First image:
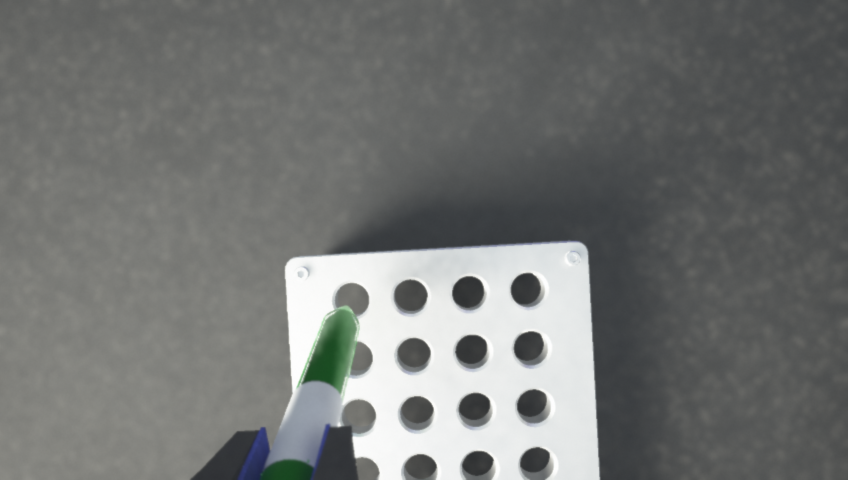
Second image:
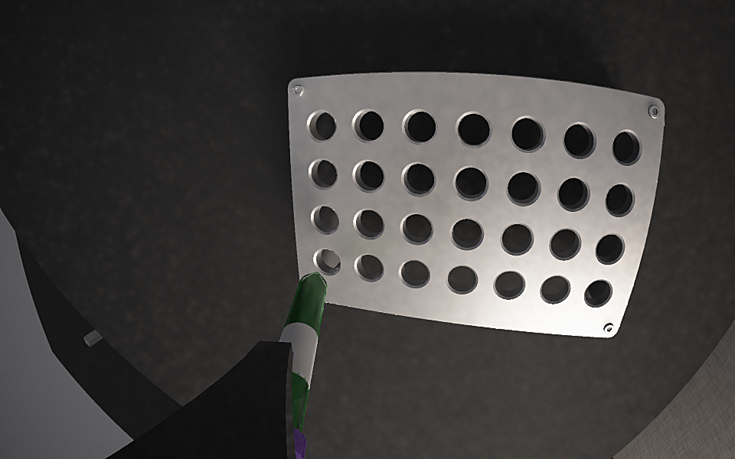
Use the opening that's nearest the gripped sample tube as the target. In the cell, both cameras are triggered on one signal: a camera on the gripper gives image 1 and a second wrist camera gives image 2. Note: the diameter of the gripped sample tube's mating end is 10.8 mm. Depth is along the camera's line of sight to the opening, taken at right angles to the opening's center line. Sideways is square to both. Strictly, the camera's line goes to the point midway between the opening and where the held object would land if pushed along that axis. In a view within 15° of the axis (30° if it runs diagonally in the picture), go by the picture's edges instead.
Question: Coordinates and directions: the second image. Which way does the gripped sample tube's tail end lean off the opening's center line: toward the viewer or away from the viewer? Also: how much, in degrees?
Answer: toward, 13.0°

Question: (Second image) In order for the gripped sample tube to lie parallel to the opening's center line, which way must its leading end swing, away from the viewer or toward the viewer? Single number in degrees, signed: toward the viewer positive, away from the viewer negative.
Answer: 13.0

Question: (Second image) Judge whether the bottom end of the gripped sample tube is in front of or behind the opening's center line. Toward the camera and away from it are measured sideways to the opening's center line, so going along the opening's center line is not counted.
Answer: in front

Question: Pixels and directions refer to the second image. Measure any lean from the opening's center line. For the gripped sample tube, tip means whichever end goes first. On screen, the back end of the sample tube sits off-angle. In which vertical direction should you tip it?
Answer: Up

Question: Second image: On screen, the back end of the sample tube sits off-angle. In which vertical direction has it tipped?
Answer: Down

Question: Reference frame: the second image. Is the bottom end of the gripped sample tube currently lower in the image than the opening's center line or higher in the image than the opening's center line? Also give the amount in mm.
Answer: lower, 1 mm

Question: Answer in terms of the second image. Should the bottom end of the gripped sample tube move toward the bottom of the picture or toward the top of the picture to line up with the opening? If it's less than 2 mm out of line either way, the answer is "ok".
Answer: ok
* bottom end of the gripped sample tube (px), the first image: (345, 309)
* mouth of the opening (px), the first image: (351, 300)
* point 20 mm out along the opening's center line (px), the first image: (340, 310)
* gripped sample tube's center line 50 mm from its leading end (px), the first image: (307, 434)
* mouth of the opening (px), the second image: (326, 262)
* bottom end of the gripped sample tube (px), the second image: (316, 274)
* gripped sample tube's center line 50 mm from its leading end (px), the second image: (294, 356)
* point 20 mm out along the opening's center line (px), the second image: (305, 282)
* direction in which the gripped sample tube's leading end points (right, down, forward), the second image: [-0.01, -0.34, 0.94]
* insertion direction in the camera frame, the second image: [0.32, -0.32, 0.89]
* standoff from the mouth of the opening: 12 mm
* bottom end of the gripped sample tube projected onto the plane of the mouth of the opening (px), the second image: (328, 262)
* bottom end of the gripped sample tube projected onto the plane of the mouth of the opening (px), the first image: (352, 303)
